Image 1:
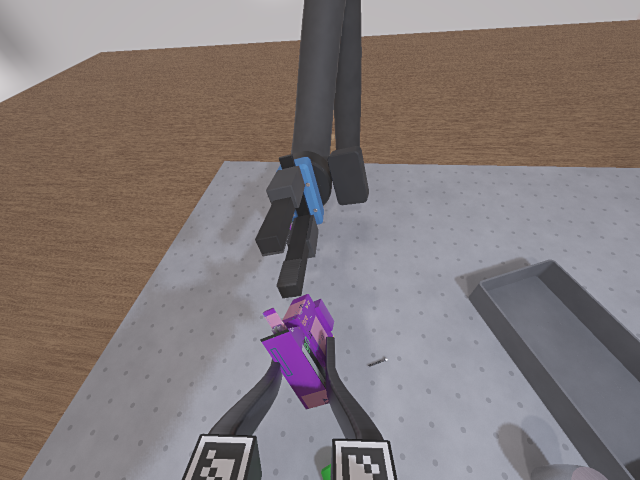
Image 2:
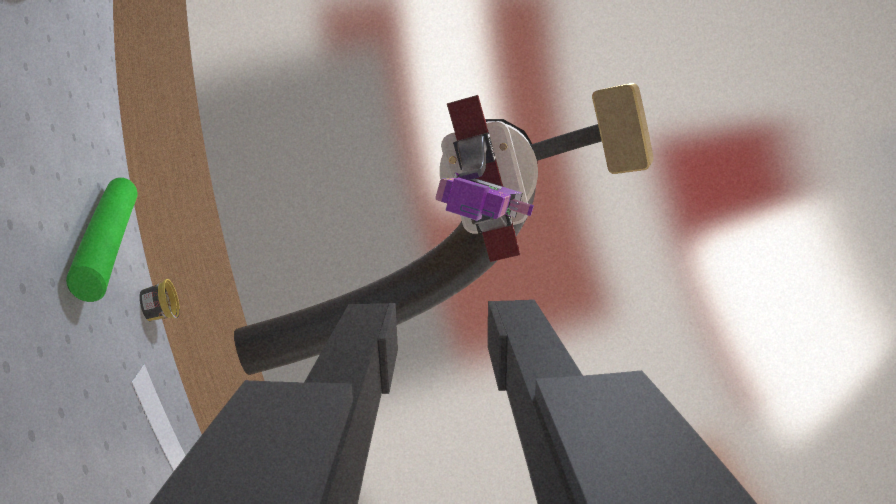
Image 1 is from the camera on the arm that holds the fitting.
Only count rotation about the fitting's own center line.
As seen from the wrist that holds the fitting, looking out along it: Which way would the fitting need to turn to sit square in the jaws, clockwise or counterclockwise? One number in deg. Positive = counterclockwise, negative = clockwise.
-30
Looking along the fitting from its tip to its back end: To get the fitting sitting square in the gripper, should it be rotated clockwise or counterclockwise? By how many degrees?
counterclockwise, 30°
